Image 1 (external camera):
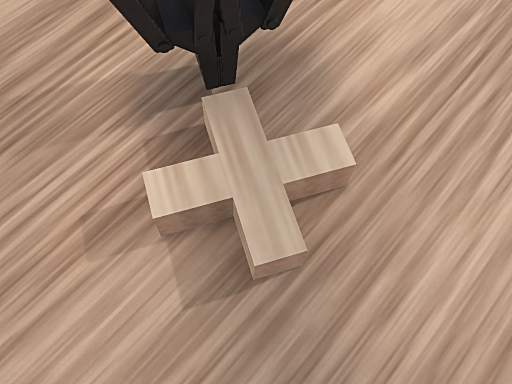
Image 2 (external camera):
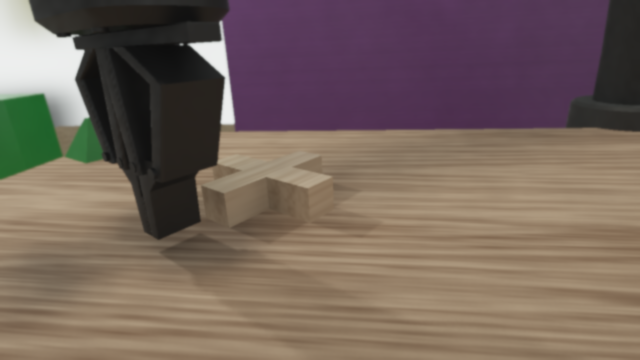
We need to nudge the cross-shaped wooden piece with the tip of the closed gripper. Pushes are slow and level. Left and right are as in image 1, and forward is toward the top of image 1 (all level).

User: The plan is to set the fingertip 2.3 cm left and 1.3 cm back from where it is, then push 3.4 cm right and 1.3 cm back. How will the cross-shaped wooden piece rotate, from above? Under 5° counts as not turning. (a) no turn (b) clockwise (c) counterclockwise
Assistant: b
